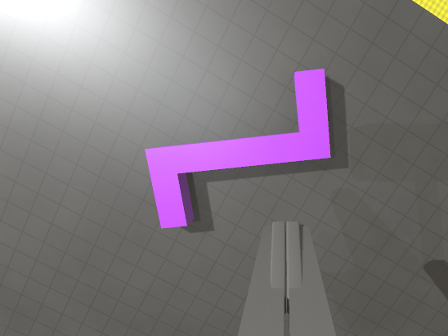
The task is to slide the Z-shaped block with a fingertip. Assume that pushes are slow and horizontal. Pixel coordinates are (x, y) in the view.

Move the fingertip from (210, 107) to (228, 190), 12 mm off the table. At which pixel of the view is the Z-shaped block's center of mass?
(239, 152)

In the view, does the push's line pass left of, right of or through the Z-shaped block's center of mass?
Left of it

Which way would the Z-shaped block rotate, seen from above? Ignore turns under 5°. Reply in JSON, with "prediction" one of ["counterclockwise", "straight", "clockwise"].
{"prediction": "counterclockwise"}
